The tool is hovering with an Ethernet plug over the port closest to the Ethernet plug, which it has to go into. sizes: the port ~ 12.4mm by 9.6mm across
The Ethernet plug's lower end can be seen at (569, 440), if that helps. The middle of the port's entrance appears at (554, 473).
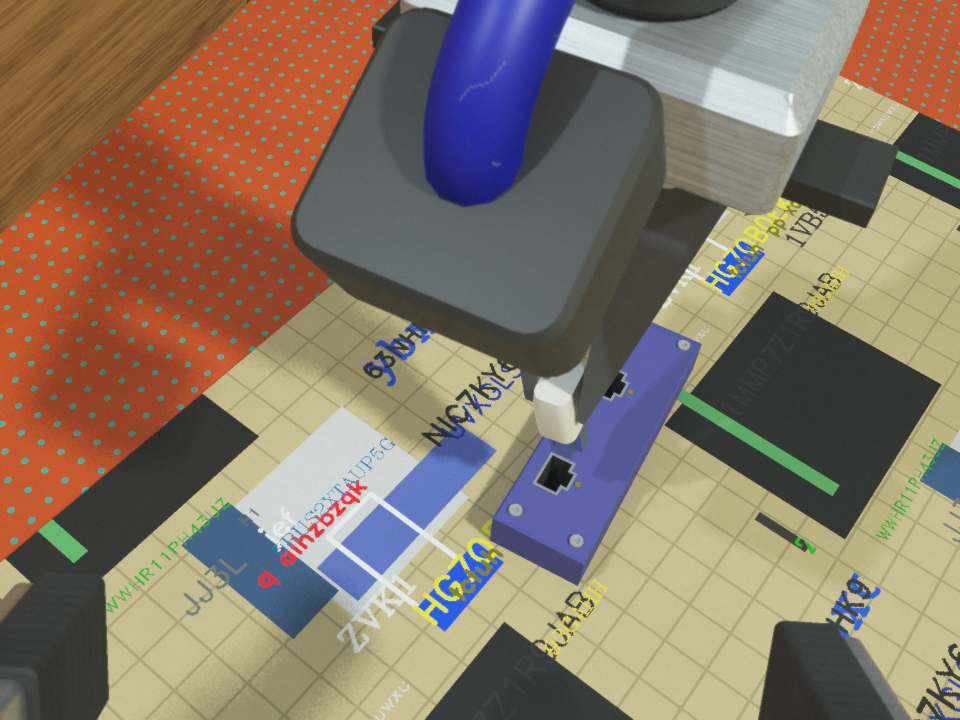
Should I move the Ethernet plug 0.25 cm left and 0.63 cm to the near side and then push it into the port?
Not yet. That move goes the wrong way. Swing the Ethernet plug's upper end 10° right and 7° to the far side, pivoting on its bottom. Move the Ethernet plug 0.25 cm left and 0.63 cm to the far side. Then guide it straight in.
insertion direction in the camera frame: [-0.05, 0.60, 0.80]
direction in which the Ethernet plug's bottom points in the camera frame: [0.15, 0.53, 0.84]
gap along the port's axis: 3.13 cm
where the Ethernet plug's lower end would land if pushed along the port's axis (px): (558, 491)
